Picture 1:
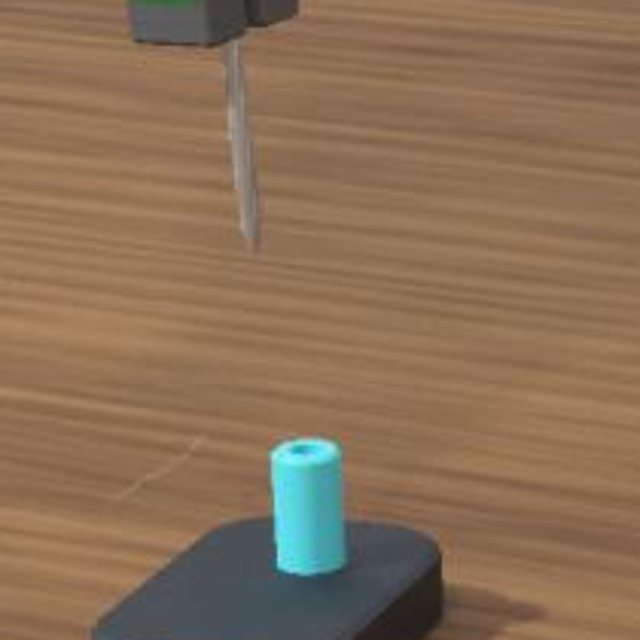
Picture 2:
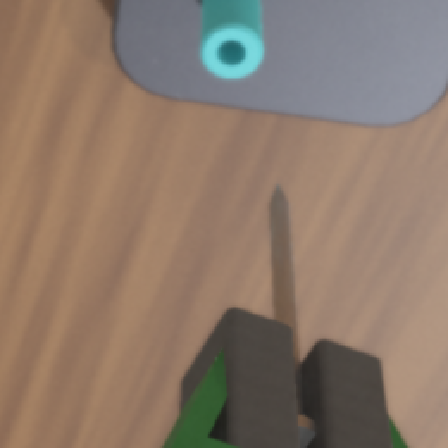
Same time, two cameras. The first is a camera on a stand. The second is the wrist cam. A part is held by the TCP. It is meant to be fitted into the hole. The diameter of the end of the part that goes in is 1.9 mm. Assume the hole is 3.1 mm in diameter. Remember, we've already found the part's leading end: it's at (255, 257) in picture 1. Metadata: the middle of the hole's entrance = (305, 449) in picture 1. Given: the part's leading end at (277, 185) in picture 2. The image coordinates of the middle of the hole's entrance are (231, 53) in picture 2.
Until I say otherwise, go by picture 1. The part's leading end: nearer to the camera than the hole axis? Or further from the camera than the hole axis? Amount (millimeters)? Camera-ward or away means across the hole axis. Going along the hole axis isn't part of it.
3.3 mm nearer
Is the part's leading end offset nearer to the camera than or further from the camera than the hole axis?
nearer
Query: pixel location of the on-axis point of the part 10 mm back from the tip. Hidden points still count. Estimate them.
(242, 149)
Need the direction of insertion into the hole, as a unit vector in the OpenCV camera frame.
[0.08, 0.95, 0.31]
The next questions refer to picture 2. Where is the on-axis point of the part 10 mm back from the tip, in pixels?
(282, 260)
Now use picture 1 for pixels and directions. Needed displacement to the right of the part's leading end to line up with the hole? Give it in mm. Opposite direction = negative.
+3.6
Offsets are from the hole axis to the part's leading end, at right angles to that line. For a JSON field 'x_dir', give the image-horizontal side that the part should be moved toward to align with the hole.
right
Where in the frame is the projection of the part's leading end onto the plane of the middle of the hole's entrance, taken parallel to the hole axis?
(266, 462)
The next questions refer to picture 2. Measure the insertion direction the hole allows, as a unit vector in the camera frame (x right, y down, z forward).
[0.10, -0.50, 0.86]
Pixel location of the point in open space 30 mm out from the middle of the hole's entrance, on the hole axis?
(232, 233)
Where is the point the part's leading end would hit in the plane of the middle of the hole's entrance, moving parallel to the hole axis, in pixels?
(271, 75)
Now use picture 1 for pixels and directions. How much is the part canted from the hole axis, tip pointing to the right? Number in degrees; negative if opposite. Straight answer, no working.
+3
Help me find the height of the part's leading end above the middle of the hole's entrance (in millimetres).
19.3
